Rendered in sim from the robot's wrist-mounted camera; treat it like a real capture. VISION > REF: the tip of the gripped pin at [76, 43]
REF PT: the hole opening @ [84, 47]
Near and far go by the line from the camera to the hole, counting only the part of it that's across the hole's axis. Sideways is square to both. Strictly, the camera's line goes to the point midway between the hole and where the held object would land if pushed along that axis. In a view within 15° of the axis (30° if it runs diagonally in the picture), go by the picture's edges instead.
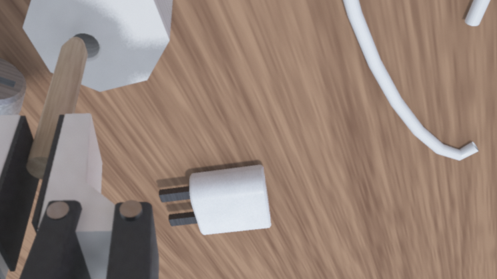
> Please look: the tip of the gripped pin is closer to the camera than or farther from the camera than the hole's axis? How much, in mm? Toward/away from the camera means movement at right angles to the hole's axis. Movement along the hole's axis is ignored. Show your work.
Tip at [76, 43], hole at [84, 47]
Gap along the axis ≈ 3.1 mm
Pushed straight in, it lands at [78, 38]
Its miss has a component of 6.0 px closer to the camera
Scale that way ≈ 2.46 px/mm
Offset = 6.0 / 2.46 = 2.4 mm
Answer: Closer, 2.4 mm
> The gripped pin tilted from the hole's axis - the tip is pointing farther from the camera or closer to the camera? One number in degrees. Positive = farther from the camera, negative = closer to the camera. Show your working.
If it were straight, the gripped pin would be seen about 36° from end-on
It's seen about 35° from end-on
Its back end leans 36 - 35 = 1° closer to the camera, so its tip points farther from the camera
Answer: 1
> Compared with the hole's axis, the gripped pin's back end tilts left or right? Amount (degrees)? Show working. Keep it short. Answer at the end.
Tip at [76, 43]
50 mm back along its center line: [48, 149]
If it were straight, that would be at [45, 150]
The difference has a component of 3.0 px right
At about 3.93 px/mm, that's 3.0 / 3.93 = 0.8 mm
Its back end leans asin(0.8 / 50) = 1° that way, so its tip points left
Answer: Right, 1 degree
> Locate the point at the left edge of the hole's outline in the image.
[70, 42]
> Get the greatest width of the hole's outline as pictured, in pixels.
30 px
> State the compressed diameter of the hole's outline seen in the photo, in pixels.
24 px
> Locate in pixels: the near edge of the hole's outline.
[88, 35]
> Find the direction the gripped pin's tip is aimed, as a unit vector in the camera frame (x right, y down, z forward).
[-0.01, -0.74, 0.67]
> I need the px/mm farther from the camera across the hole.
2.4
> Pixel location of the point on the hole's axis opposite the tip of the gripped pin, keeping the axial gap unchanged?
[83, 52]
